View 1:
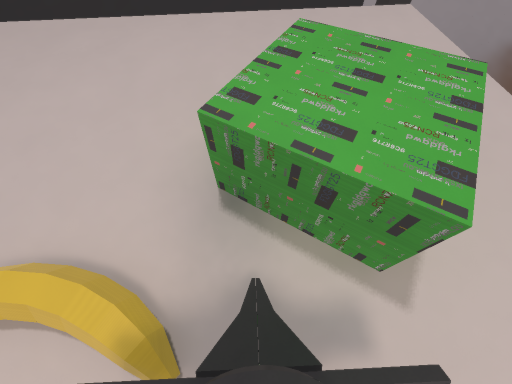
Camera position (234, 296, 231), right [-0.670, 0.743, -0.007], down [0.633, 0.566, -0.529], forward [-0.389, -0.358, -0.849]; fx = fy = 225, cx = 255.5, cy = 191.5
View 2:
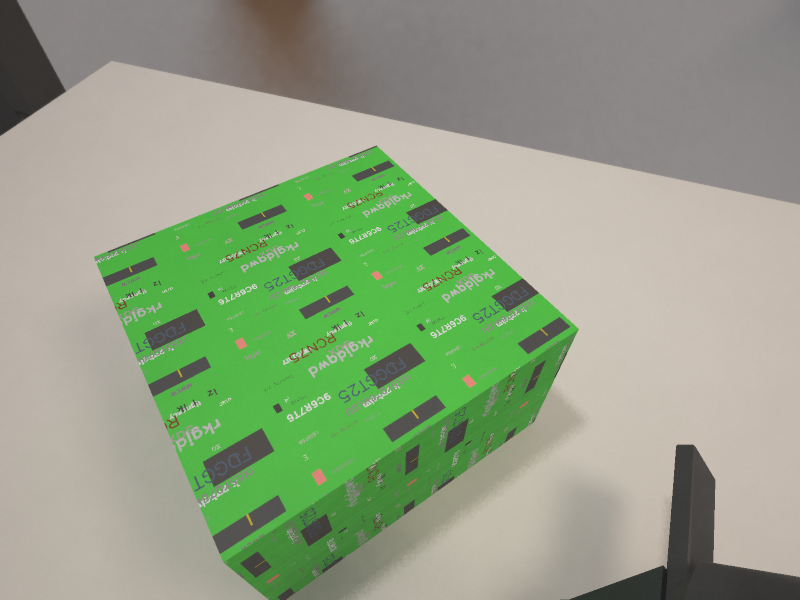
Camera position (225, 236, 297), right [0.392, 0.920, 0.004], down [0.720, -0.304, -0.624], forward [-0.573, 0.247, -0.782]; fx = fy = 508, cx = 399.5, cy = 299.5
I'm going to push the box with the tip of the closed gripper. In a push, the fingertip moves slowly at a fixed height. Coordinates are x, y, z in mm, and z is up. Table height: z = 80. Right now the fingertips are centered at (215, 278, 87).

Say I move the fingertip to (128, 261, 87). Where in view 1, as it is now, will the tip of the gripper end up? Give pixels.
(314, 179)

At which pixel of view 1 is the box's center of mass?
(336, 132)

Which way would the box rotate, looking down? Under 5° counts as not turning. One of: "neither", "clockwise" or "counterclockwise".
neither

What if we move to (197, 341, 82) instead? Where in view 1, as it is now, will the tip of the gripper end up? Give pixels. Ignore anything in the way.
(361, 337)
